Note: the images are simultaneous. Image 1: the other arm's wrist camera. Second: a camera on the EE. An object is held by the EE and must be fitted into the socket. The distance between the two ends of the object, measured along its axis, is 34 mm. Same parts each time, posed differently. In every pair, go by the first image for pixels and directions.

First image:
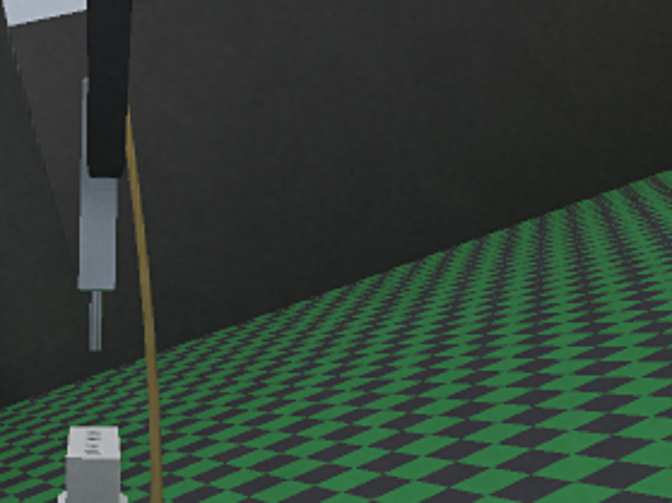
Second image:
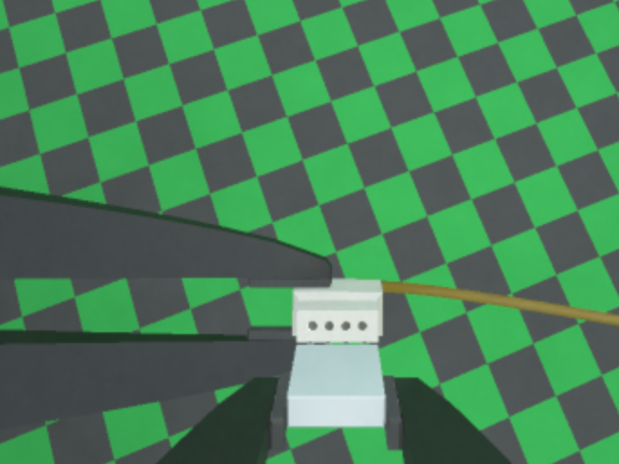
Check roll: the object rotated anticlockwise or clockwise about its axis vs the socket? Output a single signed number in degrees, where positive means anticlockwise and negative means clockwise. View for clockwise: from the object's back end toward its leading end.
0
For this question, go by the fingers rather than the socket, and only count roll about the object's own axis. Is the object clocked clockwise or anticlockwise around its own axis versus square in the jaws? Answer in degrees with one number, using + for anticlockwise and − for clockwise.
0
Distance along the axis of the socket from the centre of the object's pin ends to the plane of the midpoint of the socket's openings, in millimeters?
12.6 mm

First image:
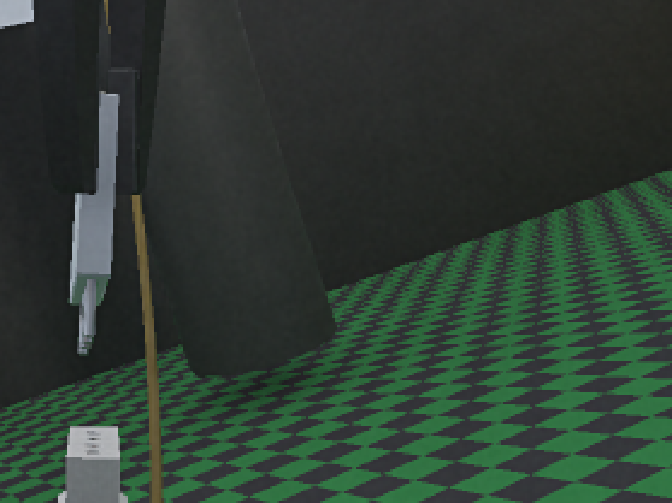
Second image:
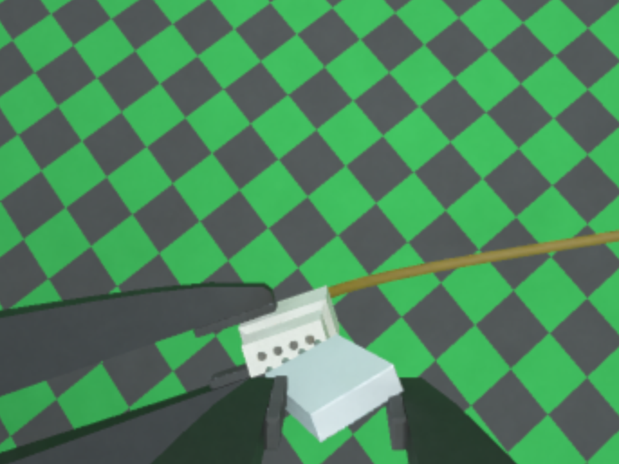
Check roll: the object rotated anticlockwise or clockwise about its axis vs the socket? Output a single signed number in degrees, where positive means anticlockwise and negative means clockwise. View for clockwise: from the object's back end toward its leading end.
+4
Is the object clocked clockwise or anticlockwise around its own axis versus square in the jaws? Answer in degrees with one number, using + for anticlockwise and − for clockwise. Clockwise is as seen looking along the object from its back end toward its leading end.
+24
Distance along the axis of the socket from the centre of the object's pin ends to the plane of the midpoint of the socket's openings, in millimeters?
12.0 mm
